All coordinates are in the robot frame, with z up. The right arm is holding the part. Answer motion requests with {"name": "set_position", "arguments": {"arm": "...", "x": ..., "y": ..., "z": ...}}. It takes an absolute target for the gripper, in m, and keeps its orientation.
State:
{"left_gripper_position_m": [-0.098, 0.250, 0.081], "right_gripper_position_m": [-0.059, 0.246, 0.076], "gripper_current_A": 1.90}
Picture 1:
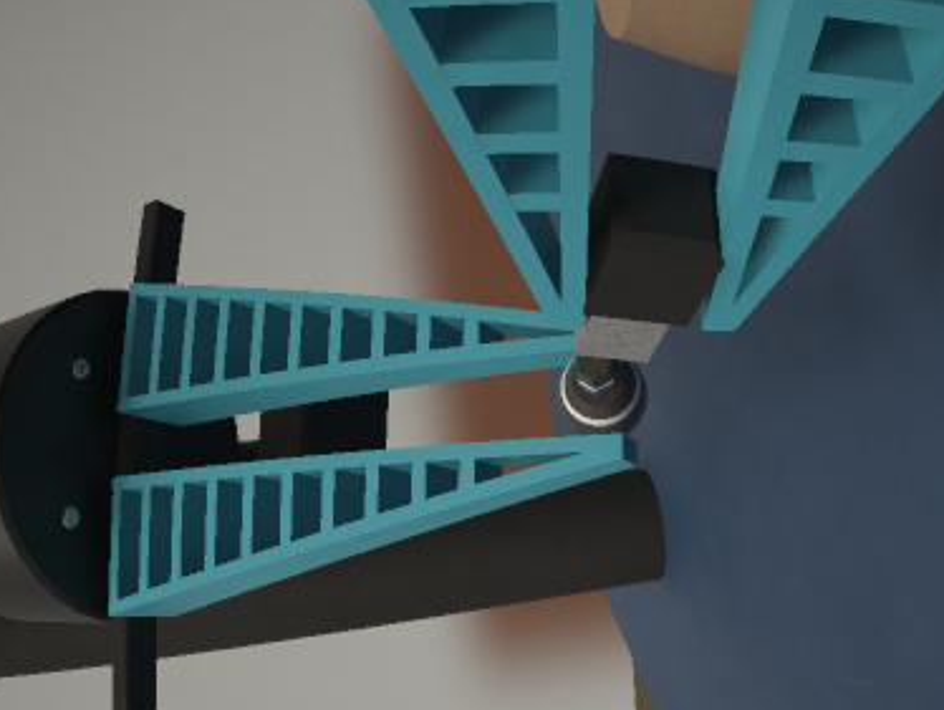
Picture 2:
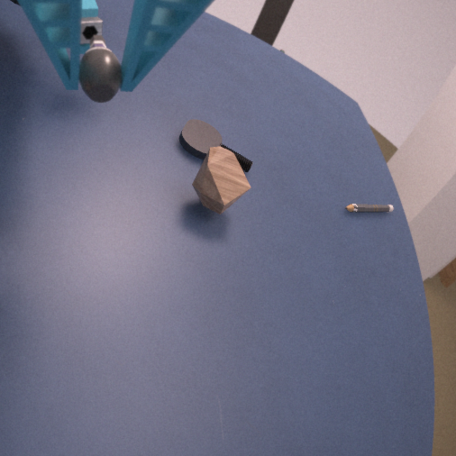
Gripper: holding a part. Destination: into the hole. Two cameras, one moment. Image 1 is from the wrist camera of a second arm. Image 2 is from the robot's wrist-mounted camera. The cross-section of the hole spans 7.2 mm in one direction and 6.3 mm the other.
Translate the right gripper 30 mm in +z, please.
{"name": "set_position", "arguments": {"arm": "right", "x": -0.059, "y": 0.246, "z": 0.106}}
